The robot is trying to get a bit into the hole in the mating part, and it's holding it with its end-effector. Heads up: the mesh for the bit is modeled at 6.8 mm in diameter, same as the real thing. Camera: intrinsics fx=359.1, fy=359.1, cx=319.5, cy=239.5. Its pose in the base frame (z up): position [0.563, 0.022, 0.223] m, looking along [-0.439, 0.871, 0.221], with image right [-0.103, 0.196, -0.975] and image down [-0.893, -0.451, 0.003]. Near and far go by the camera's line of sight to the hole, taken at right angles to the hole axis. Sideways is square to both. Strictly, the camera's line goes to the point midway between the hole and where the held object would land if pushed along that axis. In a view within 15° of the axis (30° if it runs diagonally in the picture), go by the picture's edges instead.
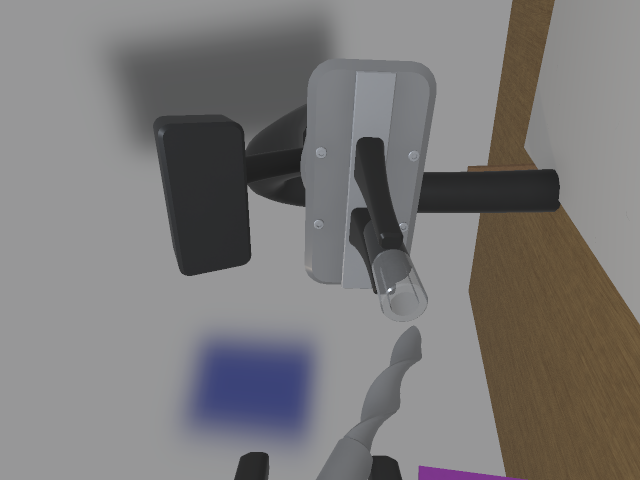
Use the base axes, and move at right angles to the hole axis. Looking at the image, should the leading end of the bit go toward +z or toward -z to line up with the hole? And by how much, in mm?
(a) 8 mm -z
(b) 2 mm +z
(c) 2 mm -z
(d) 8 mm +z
b

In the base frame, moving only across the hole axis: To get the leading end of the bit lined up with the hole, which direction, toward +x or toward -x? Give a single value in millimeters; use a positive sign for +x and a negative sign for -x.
10

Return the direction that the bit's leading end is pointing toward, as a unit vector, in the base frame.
[-0.13, 0.95, -0.30]

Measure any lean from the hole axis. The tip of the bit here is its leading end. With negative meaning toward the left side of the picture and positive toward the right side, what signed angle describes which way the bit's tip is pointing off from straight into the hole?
+25°

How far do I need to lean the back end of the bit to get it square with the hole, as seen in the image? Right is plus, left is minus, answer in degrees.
25°

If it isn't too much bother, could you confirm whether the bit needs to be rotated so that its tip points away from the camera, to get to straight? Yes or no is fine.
No

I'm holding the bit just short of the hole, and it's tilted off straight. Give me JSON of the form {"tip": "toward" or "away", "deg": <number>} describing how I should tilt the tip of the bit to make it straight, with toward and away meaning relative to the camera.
{"tip": "toward", "deg": 16}

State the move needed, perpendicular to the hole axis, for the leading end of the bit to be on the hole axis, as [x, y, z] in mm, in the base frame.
[9.8, -0.5, 2.4]

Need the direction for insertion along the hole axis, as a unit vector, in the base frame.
[0.00, 0.98, 0.19]

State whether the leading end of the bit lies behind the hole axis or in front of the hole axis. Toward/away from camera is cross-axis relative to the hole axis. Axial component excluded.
behind

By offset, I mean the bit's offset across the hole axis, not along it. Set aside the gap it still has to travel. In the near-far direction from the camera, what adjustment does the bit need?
Move it nearer the camera.

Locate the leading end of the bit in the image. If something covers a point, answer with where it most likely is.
(415, 337)

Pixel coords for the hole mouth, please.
(404, 304)

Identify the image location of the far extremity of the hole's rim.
(408, 315)

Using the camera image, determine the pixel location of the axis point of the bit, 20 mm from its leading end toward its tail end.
(388, 388)

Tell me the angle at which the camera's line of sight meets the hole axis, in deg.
38

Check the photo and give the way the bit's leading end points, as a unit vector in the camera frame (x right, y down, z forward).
[0.49, -0.31, 0.82]

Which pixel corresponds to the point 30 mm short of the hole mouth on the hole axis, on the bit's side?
(440, 411)

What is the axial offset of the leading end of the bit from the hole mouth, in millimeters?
1

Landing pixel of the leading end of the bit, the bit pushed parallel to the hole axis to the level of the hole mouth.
(414, 334)

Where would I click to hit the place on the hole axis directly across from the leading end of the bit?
(405, 306)
